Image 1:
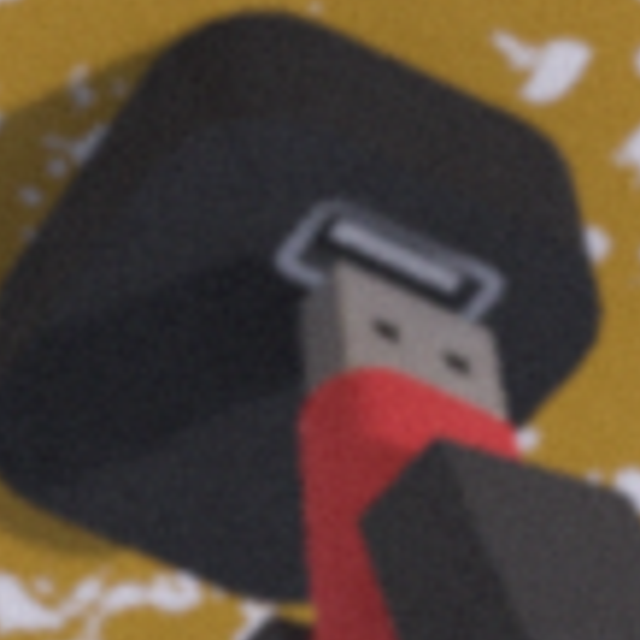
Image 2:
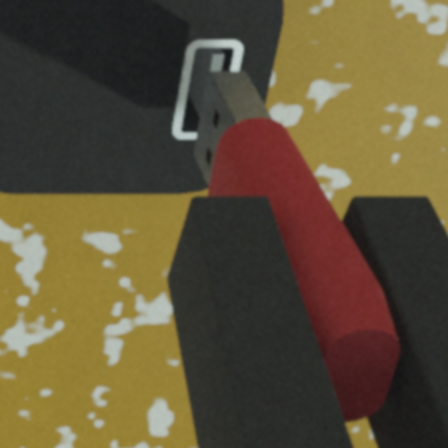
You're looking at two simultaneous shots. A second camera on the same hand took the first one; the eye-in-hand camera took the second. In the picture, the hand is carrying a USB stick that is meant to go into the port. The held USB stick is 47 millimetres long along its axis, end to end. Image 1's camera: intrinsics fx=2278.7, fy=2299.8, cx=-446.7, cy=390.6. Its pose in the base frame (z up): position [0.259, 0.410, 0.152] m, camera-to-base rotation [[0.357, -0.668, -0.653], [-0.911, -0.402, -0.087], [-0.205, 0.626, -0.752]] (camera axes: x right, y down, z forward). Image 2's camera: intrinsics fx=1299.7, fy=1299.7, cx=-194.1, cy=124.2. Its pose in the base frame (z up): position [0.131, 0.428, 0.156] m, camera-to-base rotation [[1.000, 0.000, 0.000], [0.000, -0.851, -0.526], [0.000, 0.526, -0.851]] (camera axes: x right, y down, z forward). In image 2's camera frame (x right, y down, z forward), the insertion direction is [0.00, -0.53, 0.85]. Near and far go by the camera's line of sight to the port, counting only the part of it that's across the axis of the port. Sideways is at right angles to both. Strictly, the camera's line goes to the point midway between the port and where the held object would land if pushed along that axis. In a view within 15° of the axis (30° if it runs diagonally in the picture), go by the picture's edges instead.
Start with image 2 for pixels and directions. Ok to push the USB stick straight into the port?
Yes. It's lined up and straight, so guide it straight in.

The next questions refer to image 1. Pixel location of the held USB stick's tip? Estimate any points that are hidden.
(395, 318)

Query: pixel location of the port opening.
(389, 271)

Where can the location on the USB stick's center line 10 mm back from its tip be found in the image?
(406, 412)

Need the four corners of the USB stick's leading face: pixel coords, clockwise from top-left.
(336, 259), (492, 331), (451, 376), (298, 305)

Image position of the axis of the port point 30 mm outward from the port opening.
(425, 567)

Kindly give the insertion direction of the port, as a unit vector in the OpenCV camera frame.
[0.20, -0.63, 0.75]

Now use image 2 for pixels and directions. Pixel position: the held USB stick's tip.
(218, 112)

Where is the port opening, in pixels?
(207, 90)

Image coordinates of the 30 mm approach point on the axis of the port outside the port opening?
(281, 232)

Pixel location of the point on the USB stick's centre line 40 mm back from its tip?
(330, 328)

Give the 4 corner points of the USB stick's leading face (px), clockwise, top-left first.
(208, 70), (245, 70), (228, 154), (192, 154)

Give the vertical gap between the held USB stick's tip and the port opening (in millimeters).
5.4 mm

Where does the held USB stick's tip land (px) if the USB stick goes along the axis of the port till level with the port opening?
(207, 90)

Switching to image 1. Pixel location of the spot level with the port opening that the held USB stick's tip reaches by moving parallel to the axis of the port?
(389, 271)
